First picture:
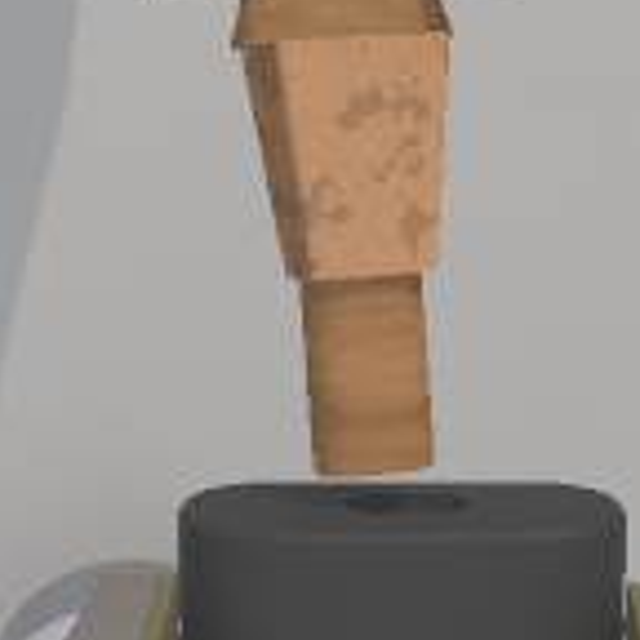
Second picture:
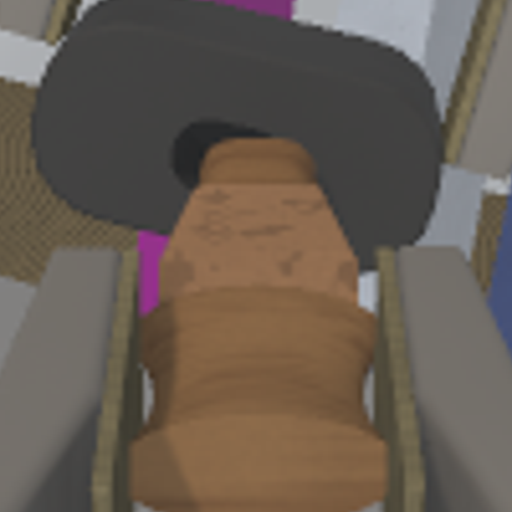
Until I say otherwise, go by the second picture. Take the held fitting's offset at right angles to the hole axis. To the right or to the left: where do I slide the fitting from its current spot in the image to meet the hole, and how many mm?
To the left, 2.5 mm

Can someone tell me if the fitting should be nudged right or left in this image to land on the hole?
It should be nudged left.

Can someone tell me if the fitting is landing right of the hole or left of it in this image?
It's landing right of it.

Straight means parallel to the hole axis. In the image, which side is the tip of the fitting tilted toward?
Left

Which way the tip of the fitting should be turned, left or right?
It should be turned to the right.

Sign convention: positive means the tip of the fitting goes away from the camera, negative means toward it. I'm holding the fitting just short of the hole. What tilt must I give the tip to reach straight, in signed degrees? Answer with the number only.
5

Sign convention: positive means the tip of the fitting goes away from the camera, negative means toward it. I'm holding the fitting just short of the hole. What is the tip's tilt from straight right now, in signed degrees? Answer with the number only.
-5

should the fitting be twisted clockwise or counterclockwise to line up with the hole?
clockwise
